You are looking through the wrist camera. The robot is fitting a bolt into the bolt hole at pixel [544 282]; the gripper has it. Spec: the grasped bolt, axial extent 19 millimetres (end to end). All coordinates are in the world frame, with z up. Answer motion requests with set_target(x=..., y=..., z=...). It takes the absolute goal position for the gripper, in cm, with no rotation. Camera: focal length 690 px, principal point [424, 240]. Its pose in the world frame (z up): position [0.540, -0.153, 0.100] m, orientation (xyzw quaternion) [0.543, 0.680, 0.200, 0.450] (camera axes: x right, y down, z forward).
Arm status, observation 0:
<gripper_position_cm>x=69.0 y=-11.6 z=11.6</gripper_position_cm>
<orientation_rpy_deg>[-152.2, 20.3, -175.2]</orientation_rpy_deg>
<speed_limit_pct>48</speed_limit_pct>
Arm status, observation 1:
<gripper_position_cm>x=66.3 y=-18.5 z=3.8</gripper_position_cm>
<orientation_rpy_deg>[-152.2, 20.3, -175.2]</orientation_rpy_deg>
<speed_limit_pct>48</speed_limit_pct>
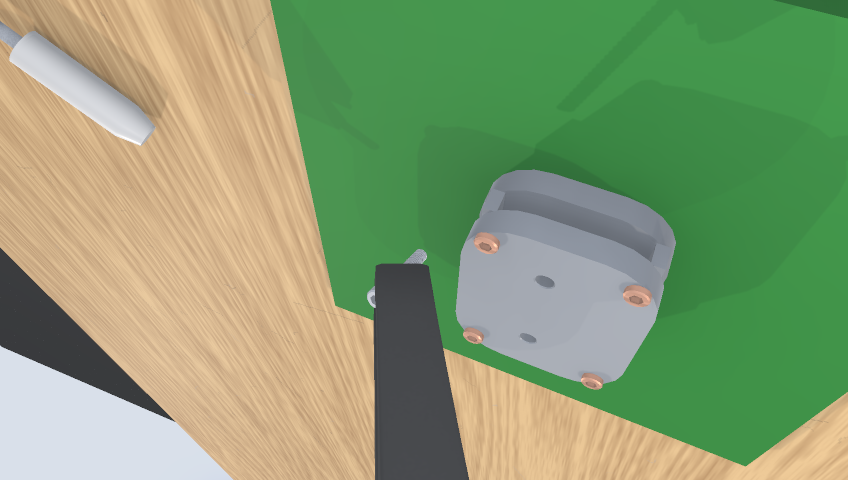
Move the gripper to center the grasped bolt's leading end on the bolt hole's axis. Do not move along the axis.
set_target(x=66.0, y=-15.8, z=3.8)

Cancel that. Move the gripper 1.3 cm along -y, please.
set_target(x=66.3, y=-19.8, z=3.8)

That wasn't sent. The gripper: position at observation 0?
x=69.0 y=-11.6 z=11.6
